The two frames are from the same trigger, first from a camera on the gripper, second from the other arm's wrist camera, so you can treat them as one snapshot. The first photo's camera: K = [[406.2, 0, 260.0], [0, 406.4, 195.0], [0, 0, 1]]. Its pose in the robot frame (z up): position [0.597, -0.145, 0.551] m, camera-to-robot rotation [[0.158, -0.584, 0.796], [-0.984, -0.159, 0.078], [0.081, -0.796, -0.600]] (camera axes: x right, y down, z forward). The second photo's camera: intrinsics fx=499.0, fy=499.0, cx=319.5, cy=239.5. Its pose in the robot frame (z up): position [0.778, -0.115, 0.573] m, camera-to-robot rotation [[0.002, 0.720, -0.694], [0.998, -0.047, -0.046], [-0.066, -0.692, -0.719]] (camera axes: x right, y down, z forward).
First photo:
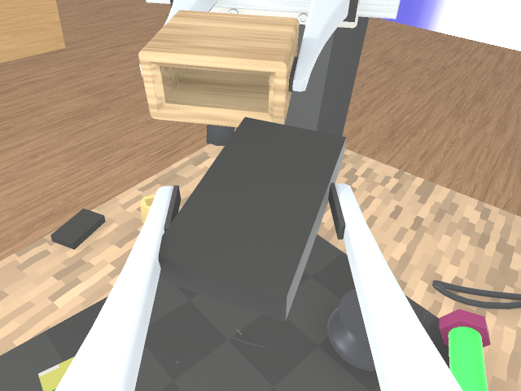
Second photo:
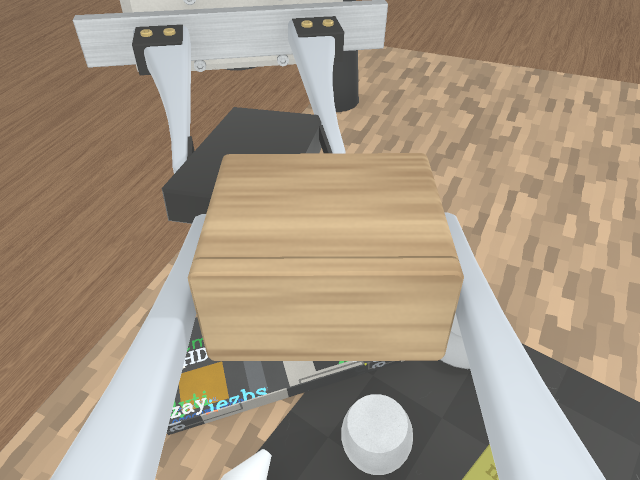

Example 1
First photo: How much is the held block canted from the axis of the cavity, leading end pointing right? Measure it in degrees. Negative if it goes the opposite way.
9.7
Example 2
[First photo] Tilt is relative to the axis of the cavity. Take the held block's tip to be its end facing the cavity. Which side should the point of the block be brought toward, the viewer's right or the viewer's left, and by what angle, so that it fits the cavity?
The viewer's left, 9.7°
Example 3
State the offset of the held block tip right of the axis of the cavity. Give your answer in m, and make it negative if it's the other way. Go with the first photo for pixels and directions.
0.025
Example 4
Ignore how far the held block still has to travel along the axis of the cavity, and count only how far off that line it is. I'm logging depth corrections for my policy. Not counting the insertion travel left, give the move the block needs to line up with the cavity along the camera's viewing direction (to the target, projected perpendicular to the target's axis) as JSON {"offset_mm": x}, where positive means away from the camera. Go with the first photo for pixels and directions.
{"offset_mm": -1}
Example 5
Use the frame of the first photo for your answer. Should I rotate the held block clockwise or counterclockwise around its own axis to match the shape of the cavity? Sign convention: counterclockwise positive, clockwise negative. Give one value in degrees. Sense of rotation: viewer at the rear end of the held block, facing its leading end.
-1.0
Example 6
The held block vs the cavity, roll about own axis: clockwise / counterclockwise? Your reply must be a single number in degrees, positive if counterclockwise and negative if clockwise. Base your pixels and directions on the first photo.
1.0
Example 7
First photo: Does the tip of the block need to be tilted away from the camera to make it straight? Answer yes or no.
yes
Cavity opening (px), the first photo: (213, 93)
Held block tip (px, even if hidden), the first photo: (294, 138)
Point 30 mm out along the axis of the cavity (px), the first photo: (179, 158)
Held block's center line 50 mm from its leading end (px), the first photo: (216, 289)
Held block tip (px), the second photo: (221, 213)
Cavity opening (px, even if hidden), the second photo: (325, 196)
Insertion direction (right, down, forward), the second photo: [-0.01, 0.65, -0.76]
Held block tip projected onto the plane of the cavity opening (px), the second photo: (217, 229)
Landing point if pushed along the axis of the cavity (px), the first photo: (296, 127)
